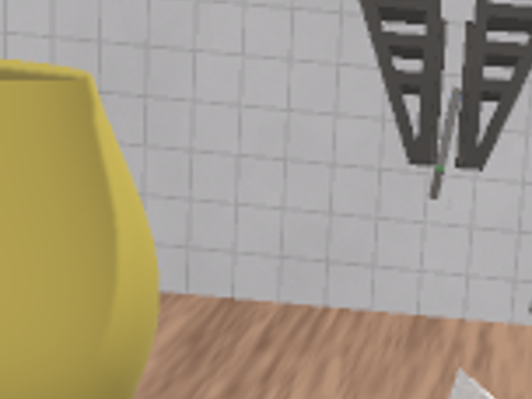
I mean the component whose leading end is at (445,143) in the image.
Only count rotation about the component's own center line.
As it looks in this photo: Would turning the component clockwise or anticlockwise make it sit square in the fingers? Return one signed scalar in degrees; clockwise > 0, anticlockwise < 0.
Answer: -8

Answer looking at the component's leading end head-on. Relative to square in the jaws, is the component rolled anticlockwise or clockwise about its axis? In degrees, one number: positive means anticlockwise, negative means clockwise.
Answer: -8
